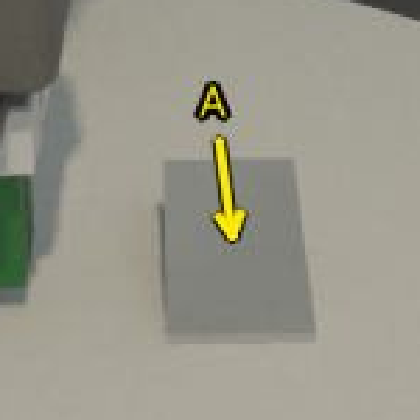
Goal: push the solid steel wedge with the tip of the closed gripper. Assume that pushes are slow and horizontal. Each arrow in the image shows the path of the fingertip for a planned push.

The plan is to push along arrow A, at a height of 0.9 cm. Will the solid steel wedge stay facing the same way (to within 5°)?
Yes.
